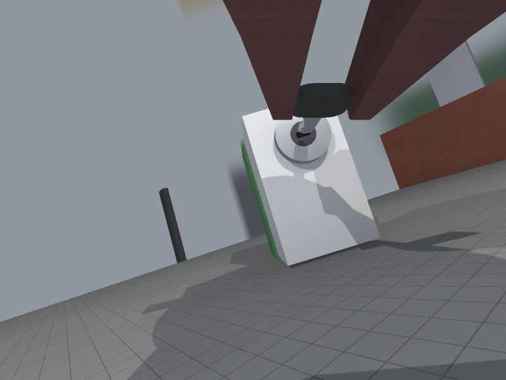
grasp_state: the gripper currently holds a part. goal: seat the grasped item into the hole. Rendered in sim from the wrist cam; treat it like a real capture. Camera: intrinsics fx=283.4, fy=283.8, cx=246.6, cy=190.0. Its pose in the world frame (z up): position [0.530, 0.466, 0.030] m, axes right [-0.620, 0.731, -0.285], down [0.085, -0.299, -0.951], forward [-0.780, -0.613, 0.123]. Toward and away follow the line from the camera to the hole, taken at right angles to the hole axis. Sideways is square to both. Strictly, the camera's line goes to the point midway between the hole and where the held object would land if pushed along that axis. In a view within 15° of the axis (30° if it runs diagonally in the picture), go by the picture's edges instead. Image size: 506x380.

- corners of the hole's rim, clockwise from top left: (295, 133), (309, 128), (311, 134), (297, 138)

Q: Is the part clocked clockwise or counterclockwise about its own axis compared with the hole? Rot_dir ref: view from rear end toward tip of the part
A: clockwise

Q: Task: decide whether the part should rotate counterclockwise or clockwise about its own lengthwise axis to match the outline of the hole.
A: counterclockwise

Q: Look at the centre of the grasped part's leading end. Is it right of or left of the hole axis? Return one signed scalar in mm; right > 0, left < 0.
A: -1

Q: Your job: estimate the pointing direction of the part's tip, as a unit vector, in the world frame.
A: [-0.77, -0.64, 0.00]
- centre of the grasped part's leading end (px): (303, 130)
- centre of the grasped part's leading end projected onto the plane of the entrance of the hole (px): (301, 134)

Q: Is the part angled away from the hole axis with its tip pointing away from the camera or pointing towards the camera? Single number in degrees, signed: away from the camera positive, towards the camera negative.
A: 0
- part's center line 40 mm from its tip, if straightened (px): (325, 91)
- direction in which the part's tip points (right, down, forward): [0.01, 0.13, 0.99]
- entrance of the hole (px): (303, 133)
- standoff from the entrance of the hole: 6 mm

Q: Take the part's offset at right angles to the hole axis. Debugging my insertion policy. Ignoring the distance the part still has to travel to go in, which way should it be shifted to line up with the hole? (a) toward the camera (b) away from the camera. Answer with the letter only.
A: b
